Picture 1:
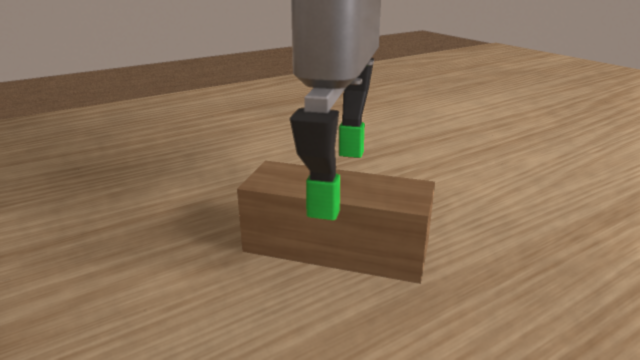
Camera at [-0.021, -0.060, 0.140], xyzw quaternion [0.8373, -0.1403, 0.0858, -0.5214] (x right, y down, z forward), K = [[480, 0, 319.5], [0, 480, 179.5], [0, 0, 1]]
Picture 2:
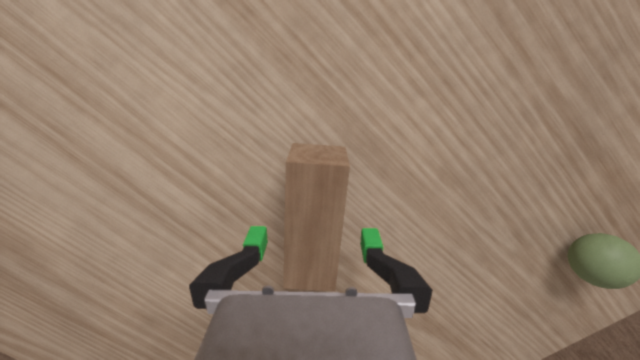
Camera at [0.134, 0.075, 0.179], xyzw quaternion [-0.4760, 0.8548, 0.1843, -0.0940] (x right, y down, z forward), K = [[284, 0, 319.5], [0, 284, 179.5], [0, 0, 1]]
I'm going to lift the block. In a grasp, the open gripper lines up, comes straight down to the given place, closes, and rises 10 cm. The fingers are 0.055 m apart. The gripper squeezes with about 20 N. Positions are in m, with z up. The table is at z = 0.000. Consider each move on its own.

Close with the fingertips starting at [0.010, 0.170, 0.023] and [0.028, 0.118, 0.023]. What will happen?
It slips out as the fingers close.

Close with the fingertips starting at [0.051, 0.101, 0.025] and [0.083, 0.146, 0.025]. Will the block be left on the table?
No.

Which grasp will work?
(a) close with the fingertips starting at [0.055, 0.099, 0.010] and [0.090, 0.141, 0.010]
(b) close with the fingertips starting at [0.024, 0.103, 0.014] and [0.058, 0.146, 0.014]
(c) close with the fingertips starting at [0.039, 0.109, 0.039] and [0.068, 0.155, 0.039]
(a)

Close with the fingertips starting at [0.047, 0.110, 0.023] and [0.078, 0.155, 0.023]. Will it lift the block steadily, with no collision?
Yes

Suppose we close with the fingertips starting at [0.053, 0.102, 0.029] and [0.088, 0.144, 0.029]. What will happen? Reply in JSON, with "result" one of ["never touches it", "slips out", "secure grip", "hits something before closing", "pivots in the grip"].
{"result": "secure grip"}

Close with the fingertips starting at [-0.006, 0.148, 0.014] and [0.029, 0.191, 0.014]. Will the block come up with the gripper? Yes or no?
No

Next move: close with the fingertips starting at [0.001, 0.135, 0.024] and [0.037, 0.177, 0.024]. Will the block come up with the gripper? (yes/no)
yes

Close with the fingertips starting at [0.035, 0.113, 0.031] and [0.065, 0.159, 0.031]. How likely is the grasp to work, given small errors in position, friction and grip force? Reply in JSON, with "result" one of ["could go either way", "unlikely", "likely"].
{"result": "likely"}
